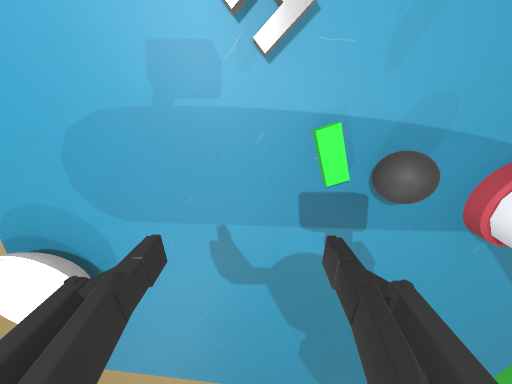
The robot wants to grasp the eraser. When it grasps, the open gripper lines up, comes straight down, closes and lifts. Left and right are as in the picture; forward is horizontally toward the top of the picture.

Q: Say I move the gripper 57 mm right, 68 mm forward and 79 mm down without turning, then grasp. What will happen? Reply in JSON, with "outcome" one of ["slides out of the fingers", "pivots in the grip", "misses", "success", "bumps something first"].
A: {"outcome": "slides out of the fingers"}
